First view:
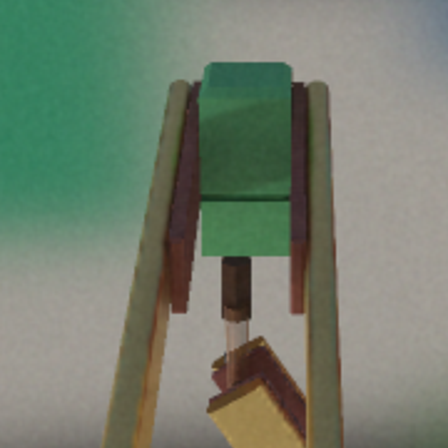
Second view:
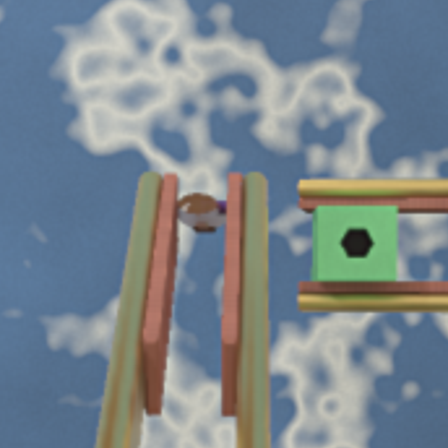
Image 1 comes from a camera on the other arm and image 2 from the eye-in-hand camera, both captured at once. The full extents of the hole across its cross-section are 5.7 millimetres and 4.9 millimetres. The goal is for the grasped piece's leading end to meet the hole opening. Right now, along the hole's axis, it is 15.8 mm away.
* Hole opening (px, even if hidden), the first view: [248, 236]
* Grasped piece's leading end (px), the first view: [236, 259]
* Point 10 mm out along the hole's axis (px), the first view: [248, 299]
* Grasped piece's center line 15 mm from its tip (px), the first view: [237, 341]
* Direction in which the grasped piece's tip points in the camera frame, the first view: [0.01, -0.93, -0.37]
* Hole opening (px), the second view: [357, 242]
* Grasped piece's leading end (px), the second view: [205, 217]
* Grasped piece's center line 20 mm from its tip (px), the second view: [200, 209]
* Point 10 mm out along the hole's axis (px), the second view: [361, 240]
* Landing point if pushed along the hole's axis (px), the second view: [209, 223]
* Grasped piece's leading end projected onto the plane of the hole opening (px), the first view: [235, 169]

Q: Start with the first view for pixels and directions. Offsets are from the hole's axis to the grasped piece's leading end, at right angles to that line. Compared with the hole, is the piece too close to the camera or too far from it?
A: Too far

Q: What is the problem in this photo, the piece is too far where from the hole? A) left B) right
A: A

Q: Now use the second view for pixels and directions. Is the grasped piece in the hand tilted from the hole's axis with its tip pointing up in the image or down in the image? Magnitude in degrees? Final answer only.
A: 0.0°

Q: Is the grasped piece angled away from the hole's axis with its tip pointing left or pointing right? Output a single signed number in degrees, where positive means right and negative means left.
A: -0.2
